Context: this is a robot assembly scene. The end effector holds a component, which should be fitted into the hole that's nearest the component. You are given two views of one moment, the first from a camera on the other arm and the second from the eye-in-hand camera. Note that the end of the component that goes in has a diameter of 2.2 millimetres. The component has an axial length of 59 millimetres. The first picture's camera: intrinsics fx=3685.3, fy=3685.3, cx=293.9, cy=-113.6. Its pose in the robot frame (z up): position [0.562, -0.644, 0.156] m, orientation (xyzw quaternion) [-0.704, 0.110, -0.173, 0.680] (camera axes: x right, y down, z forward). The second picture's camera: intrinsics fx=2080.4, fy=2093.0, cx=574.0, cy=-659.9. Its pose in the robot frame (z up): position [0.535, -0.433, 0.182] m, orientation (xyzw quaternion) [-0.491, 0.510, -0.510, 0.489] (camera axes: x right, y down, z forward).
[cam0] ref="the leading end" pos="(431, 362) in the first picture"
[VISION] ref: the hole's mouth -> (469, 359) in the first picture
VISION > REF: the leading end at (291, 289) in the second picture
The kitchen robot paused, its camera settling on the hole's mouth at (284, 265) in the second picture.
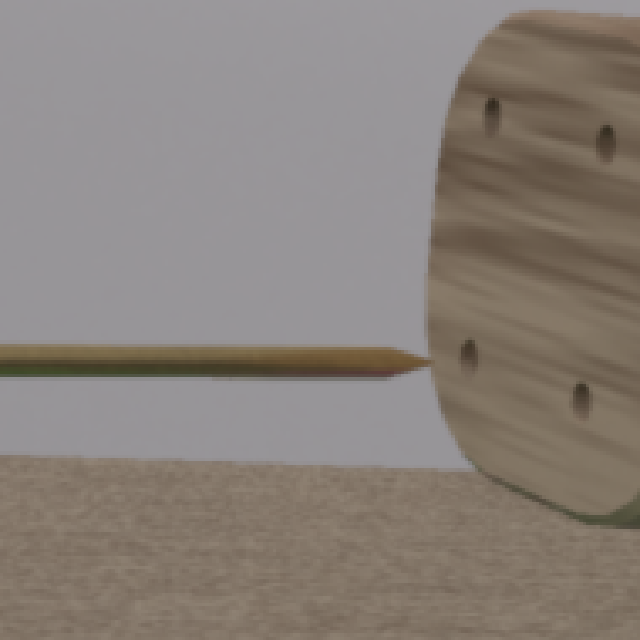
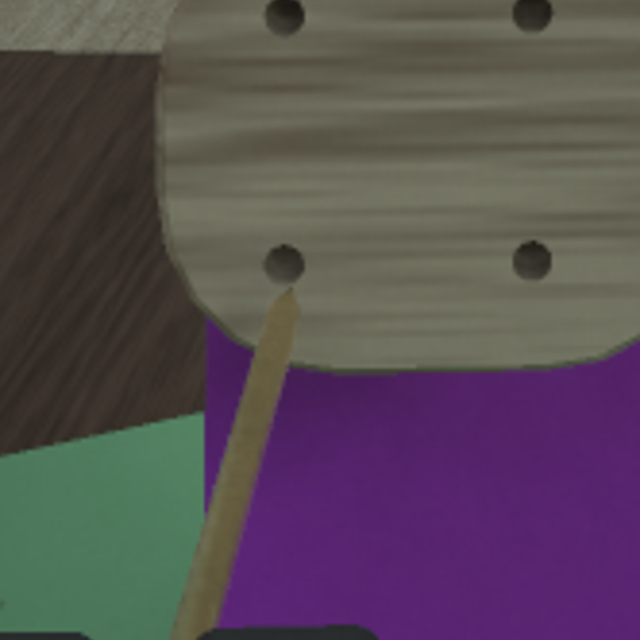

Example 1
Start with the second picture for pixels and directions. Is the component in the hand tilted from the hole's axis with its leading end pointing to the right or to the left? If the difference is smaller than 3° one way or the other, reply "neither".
neither
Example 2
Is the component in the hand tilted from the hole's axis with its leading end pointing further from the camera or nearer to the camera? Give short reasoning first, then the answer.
If it were straight, the component would be seen about 25° from end-on
It's seen about 27° from end-on
Its back end leans 27 - 25 = 2° further from the camera, so its leading end points nearer to the camera
Final answer: Nearer
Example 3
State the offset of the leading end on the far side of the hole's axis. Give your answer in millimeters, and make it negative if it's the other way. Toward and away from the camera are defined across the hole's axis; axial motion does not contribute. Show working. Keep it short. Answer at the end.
The second picture: leading end at (291, 289), hole at (284, 265)
The first picture: leading end at (431, 362), hole at (469, 359)
Let g be the gap along the axis, d the offset away from the second picture's camera, and s the offset to the right in the second picture
s ≈ 0.8 mm
In the second picture it looks 1.3 mm out along the axis: 0.41 g + 0.91 d - 0.01 s = 1.3
In the first picture it looks 2.5 mm out along the axis: 0.9 g + 0.16 d - 0.41 s = 2.5
Solving: g = 3.1 mm, d = 0.0 mm
Final answer: 0.0
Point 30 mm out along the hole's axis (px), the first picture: (54, 345)
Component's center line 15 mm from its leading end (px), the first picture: (223, 361)
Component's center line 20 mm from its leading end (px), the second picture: (241, 465)
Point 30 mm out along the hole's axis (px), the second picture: (227, 520)
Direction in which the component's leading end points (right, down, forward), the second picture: [0.00, -0.03, 1.00]
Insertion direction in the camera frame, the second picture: [-0.04, 0.00, 1.00]
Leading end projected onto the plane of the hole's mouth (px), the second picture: (295, 268)
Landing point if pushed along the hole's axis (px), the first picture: (473, 363)
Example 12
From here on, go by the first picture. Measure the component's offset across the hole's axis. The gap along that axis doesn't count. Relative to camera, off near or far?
Near
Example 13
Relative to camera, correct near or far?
Far
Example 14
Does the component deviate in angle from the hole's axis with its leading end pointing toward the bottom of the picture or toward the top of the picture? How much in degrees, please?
1° up
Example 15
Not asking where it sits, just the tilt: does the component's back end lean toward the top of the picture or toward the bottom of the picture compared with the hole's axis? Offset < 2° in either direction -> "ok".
ok
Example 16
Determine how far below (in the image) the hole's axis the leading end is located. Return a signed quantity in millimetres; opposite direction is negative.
+0.3
